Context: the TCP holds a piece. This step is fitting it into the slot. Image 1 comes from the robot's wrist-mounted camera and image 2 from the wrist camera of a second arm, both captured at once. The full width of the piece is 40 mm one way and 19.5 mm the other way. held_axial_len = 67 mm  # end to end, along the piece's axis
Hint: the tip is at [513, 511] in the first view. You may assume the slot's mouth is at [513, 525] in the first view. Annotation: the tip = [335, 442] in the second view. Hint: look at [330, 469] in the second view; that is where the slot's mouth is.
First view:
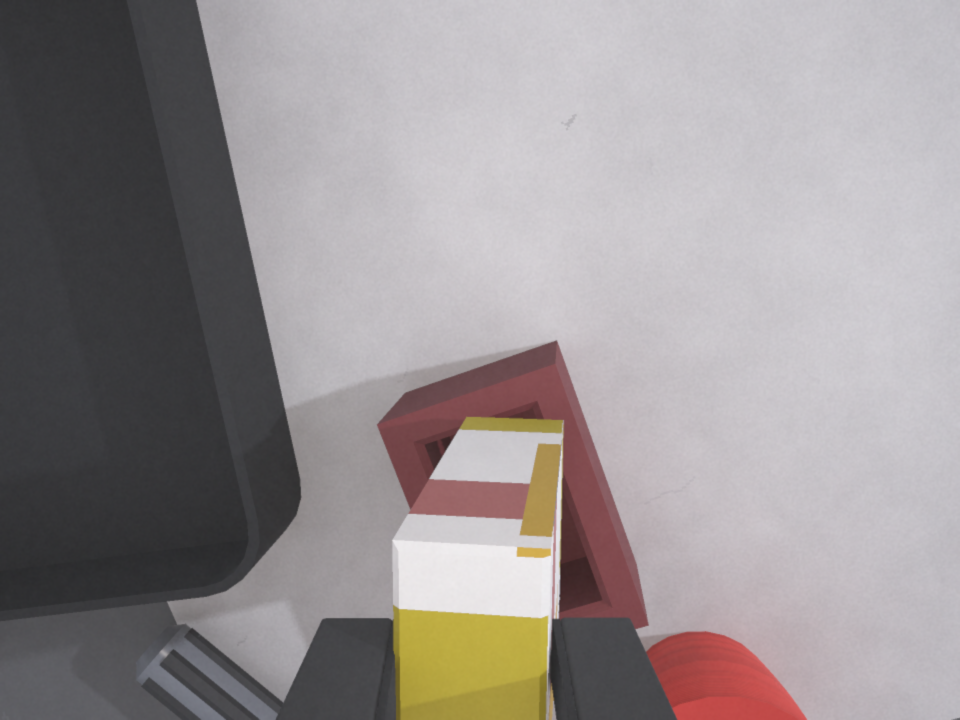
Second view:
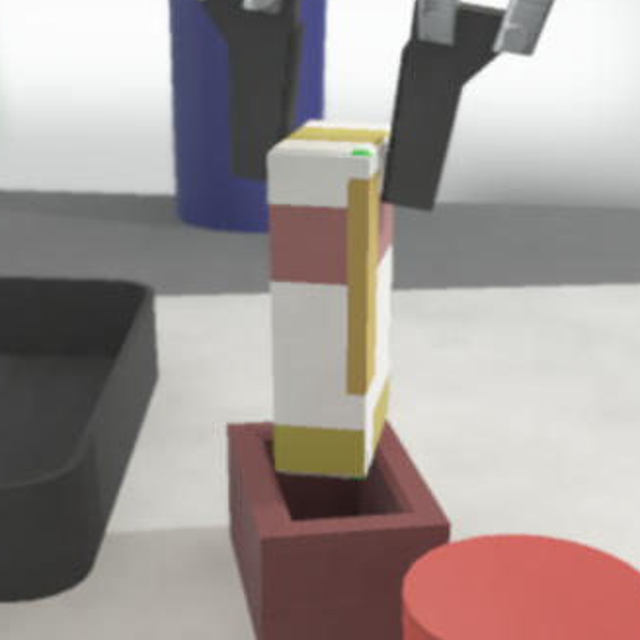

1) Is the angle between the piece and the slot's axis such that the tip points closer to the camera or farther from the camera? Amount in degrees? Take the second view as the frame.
1 degree closer

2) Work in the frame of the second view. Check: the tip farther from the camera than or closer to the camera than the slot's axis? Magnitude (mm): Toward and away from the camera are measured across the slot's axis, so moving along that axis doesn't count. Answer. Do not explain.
4.8 mm farther

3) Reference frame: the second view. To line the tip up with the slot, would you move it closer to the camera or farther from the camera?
closer

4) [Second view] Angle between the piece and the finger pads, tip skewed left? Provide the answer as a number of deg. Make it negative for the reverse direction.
-7

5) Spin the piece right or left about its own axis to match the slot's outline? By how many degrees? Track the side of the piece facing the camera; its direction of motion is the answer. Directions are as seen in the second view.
21 degrees right

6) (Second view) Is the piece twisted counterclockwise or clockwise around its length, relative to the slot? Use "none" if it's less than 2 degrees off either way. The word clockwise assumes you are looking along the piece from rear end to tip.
clockwise

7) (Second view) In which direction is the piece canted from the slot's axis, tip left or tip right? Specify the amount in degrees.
1 degree right

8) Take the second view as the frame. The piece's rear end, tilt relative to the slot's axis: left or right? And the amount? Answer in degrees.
1 degree left

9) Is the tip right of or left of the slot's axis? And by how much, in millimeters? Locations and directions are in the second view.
1.1 mm right

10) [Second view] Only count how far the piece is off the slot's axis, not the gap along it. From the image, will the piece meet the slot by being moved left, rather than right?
Yes
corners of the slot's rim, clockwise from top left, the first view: [423, 446], [532, 410], [603, 603], [495, 634]
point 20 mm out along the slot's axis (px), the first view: [506, 566]
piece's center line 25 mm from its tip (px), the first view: [502, 561]
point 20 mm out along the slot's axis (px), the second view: [331, 386]
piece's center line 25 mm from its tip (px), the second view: [335, 336]
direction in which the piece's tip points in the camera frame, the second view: [-0.03, 0.89, 0.45]
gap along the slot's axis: 4.7 mm
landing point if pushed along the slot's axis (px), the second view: [334, 461]
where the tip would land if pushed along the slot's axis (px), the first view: [515, 503]
